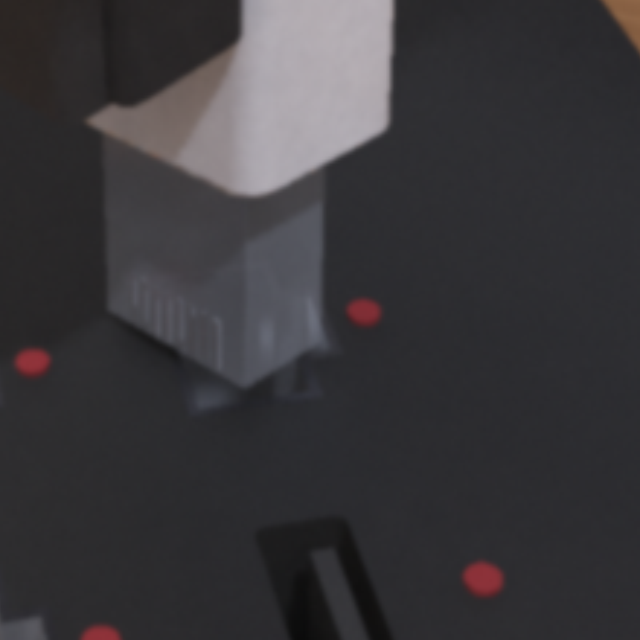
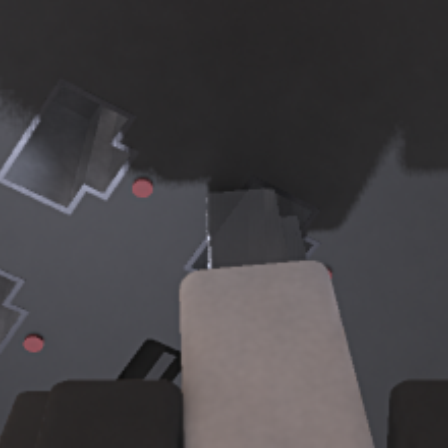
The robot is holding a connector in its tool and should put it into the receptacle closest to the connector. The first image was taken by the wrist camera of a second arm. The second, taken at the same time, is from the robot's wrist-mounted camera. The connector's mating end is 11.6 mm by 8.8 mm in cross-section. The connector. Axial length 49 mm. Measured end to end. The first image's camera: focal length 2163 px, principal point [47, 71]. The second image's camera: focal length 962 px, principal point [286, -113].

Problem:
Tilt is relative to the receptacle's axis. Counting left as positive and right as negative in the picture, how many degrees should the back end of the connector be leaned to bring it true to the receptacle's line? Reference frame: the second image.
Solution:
5°

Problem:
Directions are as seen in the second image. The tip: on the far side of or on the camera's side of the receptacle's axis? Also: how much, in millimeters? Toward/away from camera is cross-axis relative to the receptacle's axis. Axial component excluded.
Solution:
0.6 mm to the camera's side

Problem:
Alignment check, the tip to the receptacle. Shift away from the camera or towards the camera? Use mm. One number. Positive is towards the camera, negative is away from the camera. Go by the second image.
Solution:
-0.6

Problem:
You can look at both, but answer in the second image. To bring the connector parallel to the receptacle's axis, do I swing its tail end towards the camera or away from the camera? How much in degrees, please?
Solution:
4 degrees away

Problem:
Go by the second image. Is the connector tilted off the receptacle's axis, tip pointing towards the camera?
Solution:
No

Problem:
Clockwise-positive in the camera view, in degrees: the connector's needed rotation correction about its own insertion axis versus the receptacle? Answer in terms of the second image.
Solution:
33°

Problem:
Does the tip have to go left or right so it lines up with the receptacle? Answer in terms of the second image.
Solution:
Right

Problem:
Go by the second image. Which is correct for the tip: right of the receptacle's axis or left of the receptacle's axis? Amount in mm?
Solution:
1.0 mm left

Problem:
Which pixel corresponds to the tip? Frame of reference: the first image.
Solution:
[212, 329]

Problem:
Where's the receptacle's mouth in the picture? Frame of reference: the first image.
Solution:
[231, 335]

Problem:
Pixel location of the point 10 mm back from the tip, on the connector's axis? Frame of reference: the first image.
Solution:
[212, 188]

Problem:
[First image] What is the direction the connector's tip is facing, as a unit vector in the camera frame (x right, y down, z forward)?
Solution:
[0.04, 0.88, 0.47]

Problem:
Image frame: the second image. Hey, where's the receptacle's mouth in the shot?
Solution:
[251, 239]

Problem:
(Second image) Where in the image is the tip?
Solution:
[241, 240]

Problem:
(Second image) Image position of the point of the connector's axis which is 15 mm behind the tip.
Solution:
[255, 352]

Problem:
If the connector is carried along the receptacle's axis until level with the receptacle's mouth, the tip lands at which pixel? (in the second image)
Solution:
[241, 235]

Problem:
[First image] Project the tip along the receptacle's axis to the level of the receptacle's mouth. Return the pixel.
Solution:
[212, 339]
